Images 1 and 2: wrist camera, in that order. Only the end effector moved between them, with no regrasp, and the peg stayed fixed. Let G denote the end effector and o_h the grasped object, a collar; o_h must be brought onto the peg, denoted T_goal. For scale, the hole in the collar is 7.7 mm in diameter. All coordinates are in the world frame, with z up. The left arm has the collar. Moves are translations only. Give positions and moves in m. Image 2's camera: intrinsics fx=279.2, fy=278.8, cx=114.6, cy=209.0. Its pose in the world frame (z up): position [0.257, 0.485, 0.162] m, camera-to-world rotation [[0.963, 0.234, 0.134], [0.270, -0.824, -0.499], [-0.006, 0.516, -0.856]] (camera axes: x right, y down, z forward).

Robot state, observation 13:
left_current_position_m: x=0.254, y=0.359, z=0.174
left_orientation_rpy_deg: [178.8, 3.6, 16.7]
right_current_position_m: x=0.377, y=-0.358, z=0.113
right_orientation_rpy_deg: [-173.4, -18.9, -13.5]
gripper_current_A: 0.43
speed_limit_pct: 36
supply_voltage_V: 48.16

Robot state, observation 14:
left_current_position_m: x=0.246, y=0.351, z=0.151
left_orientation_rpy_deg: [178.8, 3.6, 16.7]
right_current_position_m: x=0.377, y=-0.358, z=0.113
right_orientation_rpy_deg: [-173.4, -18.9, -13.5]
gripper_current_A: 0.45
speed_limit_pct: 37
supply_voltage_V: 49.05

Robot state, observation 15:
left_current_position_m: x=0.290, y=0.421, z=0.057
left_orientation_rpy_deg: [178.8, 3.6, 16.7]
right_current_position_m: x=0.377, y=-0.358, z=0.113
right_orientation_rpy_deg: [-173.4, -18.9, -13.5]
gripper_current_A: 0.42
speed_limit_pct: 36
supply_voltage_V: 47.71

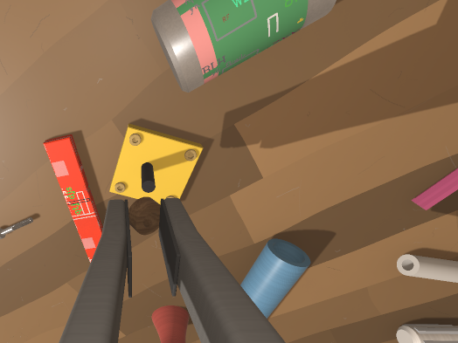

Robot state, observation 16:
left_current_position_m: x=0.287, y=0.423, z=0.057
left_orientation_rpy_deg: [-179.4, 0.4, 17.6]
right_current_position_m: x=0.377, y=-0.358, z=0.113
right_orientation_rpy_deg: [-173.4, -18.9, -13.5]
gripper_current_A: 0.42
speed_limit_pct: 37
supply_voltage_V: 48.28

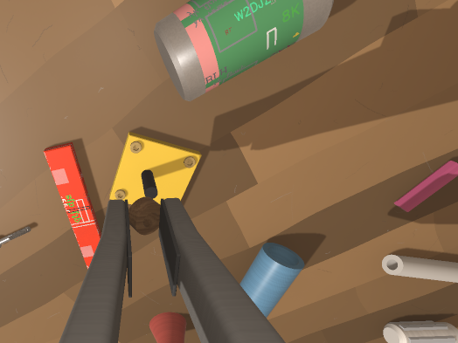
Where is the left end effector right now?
x=0.287, y=0.423, z=0.057
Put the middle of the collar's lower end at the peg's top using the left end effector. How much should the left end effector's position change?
x=0.007, y=0.000, z=-0.021
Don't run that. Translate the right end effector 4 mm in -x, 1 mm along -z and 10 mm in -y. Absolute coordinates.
x=0.373, y=-0.368, z=0.112
